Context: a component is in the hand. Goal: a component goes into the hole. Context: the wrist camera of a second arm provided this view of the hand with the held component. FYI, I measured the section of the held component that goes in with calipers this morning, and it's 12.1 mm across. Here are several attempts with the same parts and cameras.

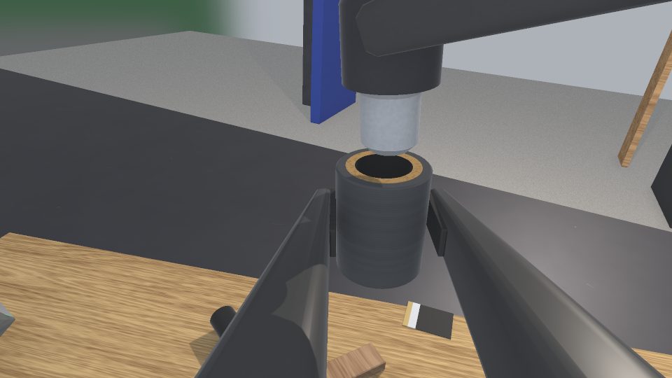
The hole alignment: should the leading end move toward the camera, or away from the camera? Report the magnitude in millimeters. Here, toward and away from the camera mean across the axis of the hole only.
1.4 mm away
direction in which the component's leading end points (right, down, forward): [0.05, 0.87, 0.48]
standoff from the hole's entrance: 4.9 mm

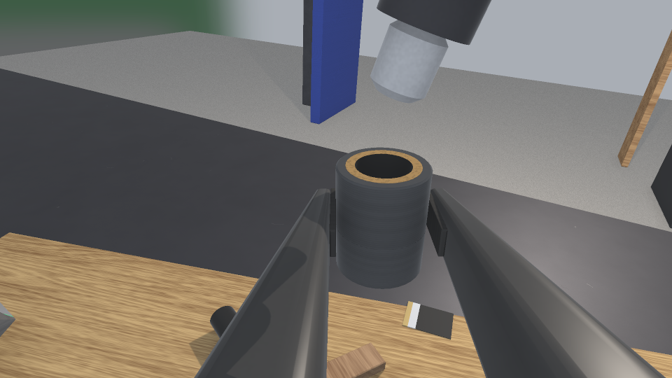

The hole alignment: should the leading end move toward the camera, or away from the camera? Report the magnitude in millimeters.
2.3 mm toward
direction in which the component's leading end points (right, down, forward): [-0.32, 0.82, 0.48]
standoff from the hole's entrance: 15.4 mm

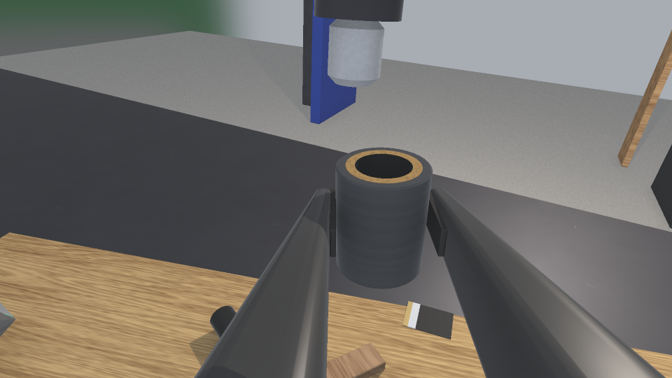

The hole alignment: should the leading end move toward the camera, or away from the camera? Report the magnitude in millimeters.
12.8 mm toward
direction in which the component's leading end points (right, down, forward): [-0.05, 0.90, 0.43]
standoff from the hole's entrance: 14.8 mm
